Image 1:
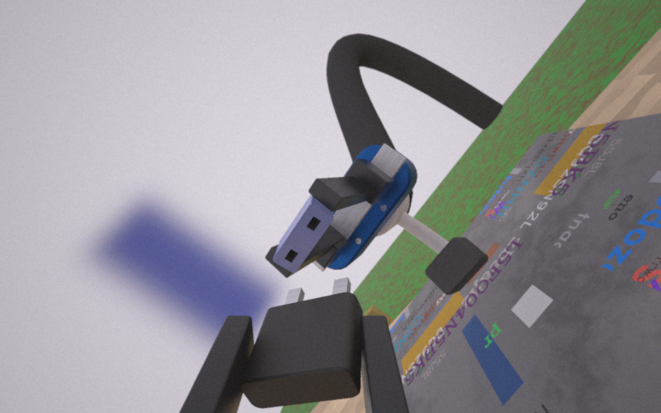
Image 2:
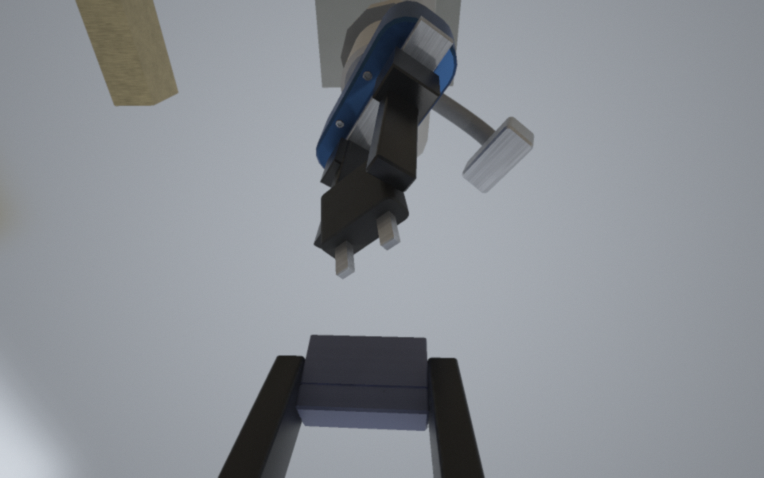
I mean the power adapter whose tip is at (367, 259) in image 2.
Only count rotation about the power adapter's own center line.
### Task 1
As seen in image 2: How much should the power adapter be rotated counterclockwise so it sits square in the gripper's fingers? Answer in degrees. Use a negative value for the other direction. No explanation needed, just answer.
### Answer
20
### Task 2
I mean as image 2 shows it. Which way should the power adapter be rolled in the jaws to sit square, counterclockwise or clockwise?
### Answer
counterclockwise
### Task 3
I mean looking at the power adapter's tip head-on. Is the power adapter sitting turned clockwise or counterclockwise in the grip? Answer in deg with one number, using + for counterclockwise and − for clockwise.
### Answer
-20
